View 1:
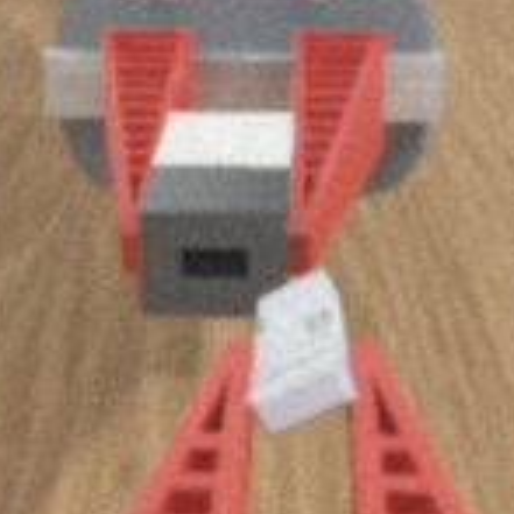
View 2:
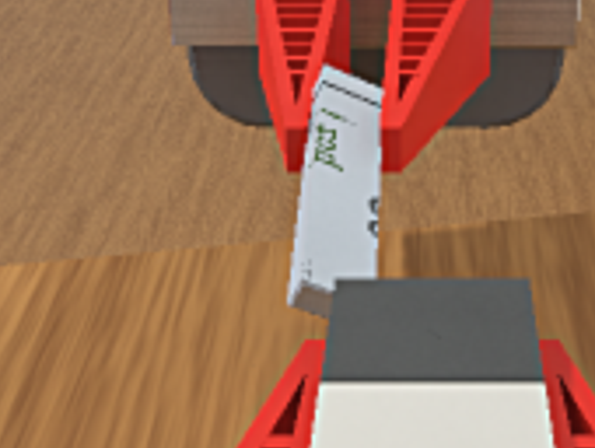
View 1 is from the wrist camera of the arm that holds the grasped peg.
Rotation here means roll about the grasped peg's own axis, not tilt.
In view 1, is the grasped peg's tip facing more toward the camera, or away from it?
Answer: Away

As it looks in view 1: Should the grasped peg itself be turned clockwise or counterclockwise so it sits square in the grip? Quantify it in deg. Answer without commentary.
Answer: Clockwise, 26°

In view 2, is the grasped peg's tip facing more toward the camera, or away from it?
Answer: Toward
